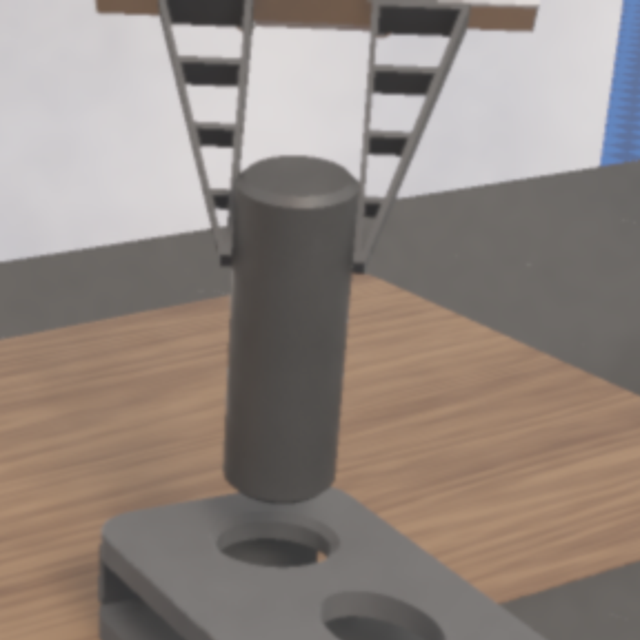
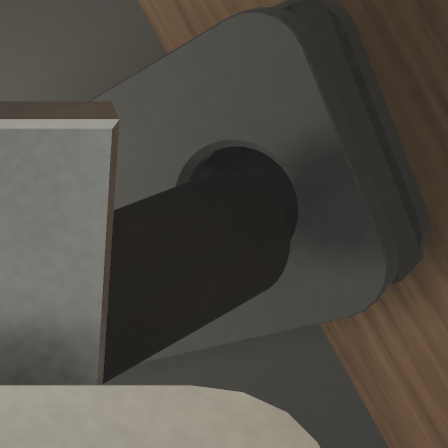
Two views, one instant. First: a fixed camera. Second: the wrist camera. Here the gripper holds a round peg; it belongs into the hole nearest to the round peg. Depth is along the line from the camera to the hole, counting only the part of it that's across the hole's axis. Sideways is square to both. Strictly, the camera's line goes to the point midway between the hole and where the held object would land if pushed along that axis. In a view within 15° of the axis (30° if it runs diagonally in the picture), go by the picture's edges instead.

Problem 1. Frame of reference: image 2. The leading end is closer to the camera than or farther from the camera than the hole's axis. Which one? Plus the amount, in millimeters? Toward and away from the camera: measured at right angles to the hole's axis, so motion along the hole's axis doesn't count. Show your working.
Image 2: leading end at [235, 233], hole at [235, 209]
Image 1: leading end at [278, 478], hole at [274, 538]
Let g be the gap along the axis, d the offset away from image 2's camera, and s the offset downward in image 2
s ≈ 4.7 mm
In image 2 it looks 2.5 mm out along the axis: 0.52 g + 0.85 d - 0.02 s = 2.5
In image 1 it looks 15.2 mm out along the axis: 0.9 g - 0.32 d + 0.29 s = 15.2
Solving: g = 13.5 mm, d = -5.2 mm
=> 5.2 mm closer
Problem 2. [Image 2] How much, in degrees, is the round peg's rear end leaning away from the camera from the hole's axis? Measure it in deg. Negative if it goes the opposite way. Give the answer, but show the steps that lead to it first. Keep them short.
If it were straight, the round peg would be seen about 32° from end-on
It's seen about 37° from end-on
Its rear end leans 37 - 32 = 5° farther from the camera, so its leading end points closer to the camera
=> 5
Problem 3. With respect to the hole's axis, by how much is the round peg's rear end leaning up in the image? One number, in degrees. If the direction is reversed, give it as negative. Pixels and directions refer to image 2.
5
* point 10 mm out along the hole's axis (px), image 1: [277, 502]
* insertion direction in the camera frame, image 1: [-0.03, 0.87, 0.48]
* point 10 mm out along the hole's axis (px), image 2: [214, 221]
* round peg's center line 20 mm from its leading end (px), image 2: [180, 259]
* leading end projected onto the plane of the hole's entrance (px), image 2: [262, 215]
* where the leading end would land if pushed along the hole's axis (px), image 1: [275, 526]
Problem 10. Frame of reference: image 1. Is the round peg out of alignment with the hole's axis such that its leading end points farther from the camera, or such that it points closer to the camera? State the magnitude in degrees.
7 degrees farther
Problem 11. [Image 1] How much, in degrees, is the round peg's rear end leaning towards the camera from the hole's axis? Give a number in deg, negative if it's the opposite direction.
7
